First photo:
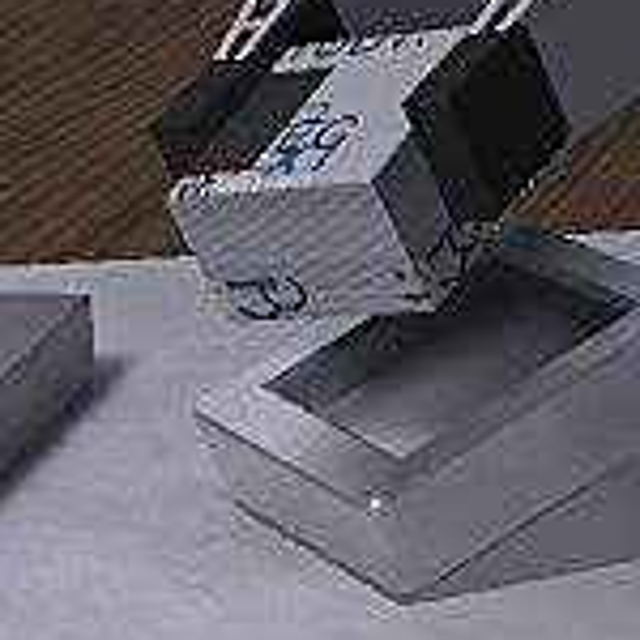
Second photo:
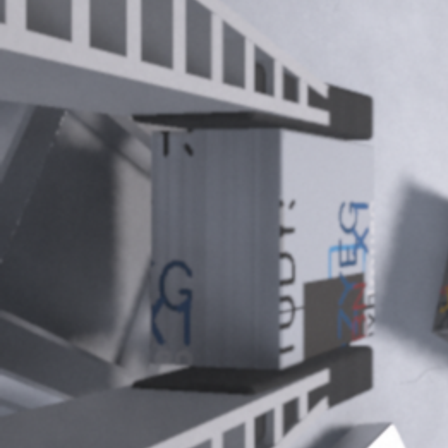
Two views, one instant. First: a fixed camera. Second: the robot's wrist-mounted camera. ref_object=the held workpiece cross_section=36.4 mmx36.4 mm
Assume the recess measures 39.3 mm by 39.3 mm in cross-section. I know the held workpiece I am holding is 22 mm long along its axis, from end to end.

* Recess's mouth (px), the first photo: (447,346)
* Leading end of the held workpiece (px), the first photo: (393,239)
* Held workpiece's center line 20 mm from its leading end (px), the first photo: (335,124)
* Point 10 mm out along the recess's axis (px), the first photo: (421,288)
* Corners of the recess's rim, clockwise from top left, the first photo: (272,384), (490,246), (630,306), (400,452)
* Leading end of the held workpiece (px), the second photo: (215,242)
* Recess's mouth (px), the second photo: (119,240)
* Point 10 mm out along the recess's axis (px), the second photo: (166,241)
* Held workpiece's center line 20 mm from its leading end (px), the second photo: (321,244)
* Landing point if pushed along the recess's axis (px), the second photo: (123,242)
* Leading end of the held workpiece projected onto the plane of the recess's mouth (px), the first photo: (441,350)
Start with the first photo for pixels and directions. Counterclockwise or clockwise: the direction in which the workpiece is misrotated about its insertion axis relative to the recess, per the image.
counterclockwise
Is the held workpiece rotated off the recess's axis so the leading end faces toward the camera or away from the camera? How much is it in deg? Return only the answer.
Away, 2°
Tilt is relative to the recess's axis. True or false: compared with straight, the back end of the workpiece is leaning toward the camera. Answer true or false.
true
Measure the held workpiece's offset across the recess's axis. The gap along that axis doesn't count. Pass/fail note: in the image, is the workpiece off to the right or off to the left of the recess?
Off to the left
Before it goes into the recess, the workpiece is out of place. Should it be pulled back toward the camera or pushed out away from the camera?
Pushed out
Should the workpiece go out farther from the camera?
Yes
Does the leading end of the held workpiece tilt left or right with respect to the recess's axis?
Right
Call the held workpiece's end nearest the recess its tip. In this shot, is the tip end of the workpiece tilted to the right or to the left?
It's tilted to the right.
